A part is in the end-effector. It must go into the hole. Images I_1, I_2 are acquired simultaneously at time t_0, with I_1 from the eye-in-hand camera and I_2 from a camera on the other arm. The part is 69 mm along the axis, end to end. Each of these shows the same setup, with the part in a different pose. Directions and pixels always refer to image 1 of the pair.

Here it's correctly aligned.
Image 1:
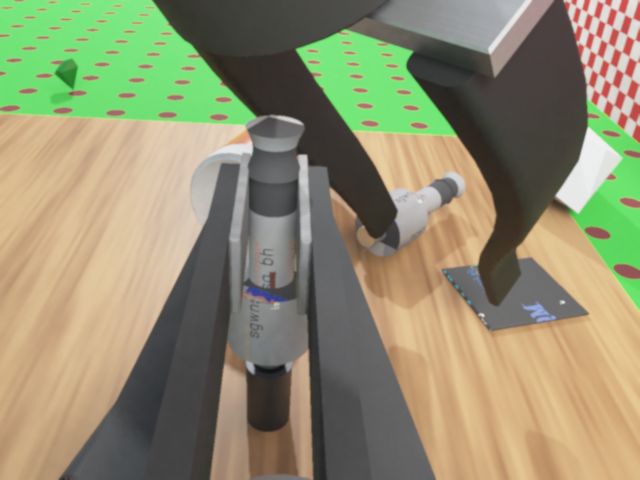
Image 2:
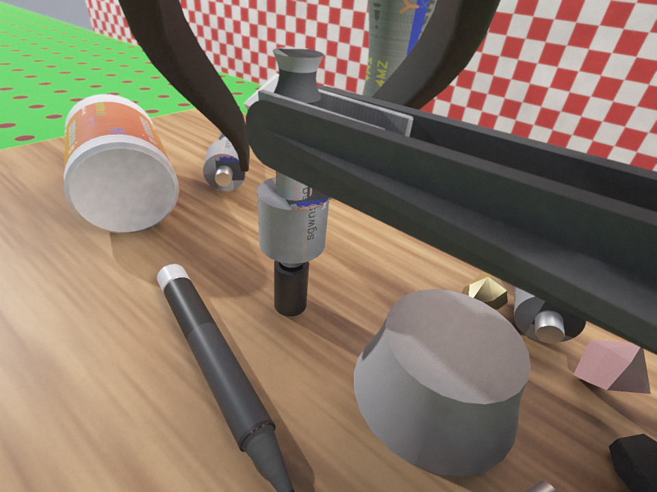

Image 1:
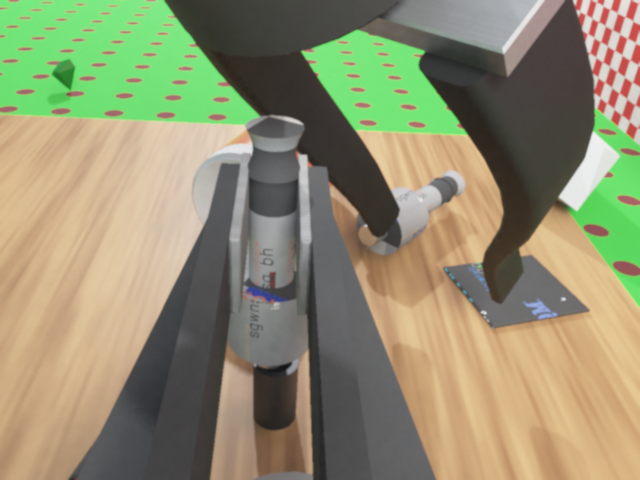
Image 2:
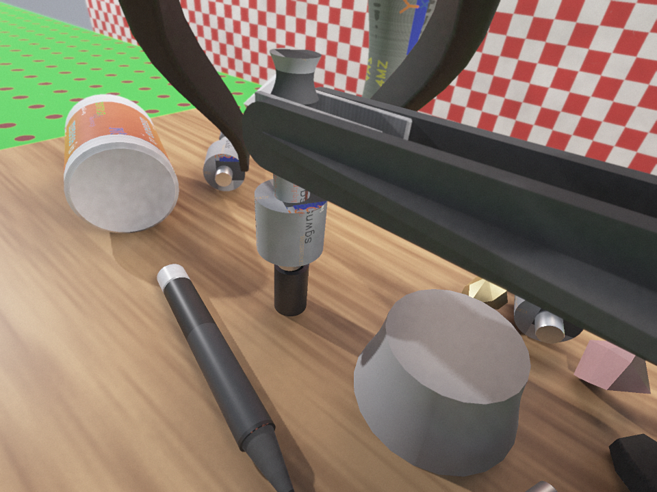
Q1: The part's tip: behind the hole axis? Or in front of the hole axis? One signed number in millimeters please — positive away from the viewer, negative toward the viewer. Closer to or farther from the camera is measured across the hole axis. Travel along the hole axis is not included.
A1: -0.8

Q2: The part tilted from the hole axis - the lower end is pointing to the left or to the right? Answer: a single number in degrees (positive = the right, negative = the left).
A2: 0

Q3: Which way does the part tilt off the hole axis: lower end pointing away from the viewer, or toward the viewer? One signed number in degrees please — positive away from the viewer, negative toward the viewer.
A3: 0
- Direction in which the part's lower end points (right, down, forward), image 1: [-0.06, 0.84, 0.53]

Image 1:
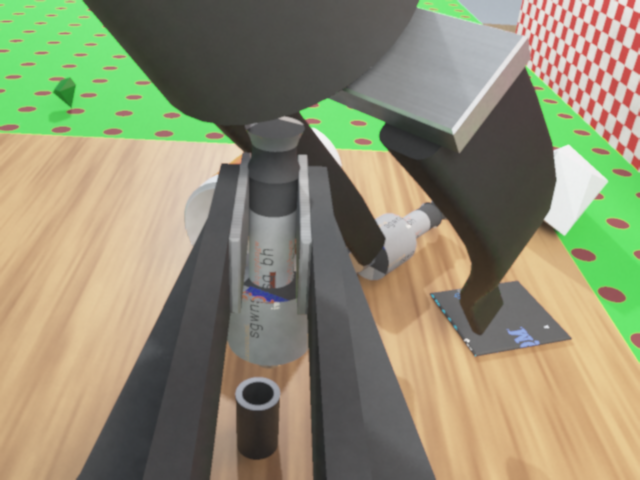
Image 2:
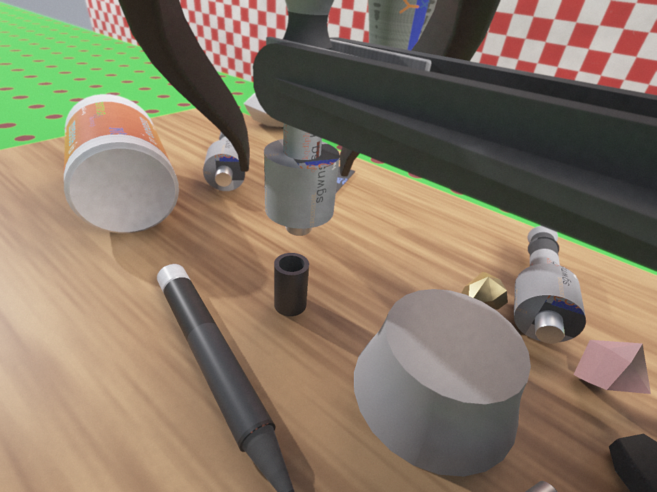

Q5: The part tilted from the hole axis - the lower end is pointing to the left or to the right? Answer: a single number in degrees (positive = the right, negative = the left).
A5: 0

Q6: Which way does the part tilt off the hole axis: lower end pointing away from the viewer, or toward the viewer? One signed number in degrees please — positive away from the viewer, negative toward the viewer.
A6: 0
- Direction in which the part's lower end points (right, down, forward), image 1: [-0.06, 0.84, 0.53]

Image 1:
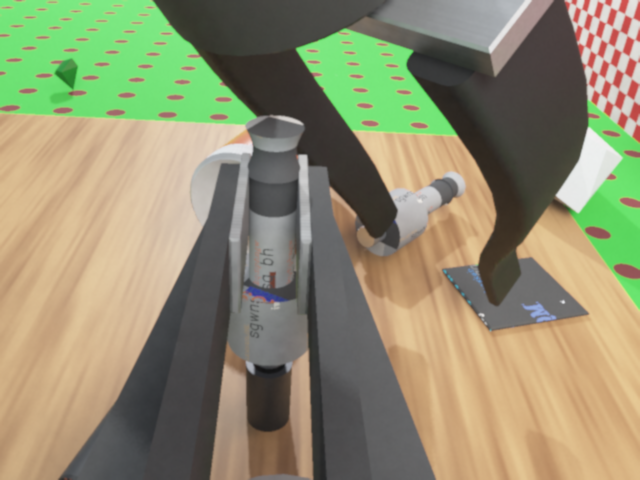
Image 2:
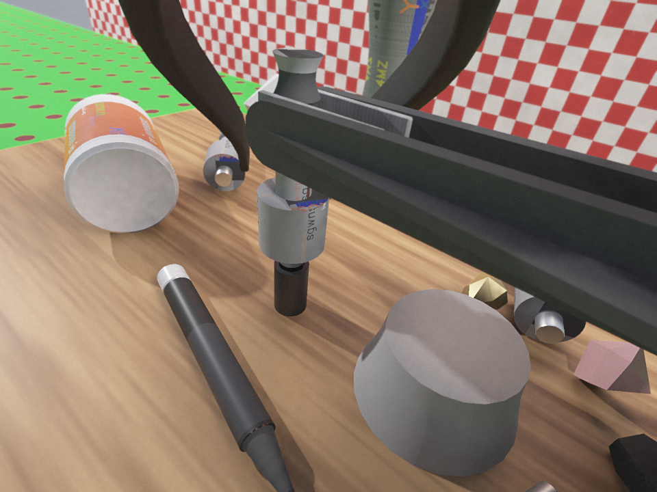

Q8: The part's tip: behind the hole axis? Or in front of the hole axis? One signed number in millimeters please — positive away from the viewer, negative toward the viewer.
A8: 0.1

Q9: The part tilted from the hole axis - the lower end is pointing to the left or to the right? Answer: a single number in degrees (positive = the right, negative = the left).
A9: 0

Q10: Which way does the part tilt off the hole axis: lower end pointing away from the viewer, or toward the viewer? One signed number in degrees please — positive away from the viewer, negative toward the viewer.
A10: 0
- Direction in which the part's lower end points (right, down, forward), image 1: [-0.06, 0.84, 0.53]

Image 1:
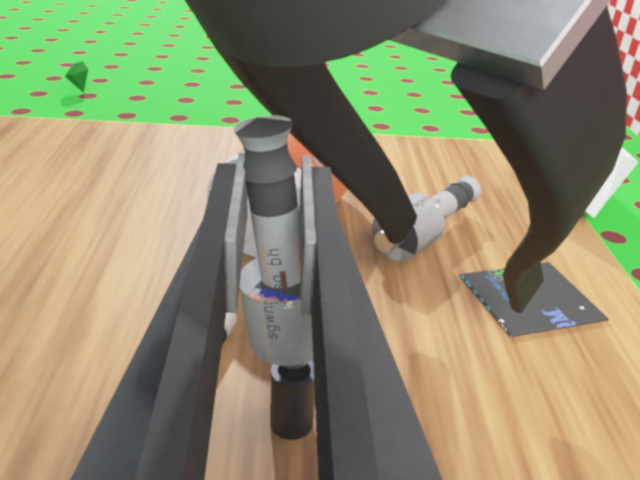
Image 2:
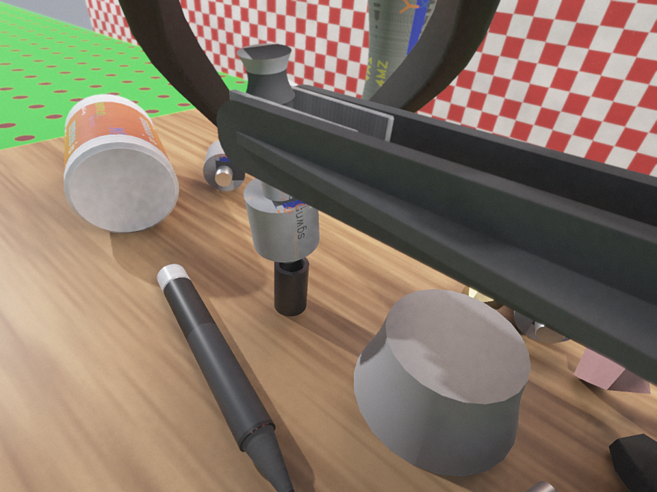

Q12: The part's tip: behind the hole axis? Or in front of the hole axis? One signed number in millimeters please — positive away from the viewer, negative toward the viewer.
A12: 1.7

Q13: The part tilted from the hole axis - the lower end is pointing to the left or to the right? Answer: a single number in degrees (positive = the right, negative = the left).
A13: 8

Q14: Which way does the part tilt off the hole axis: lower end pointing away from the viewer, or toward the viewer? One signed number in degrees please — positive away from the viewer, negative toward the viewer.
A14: 0
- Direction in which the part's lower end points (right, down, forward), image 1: [0.08, 0.85, 0.53]
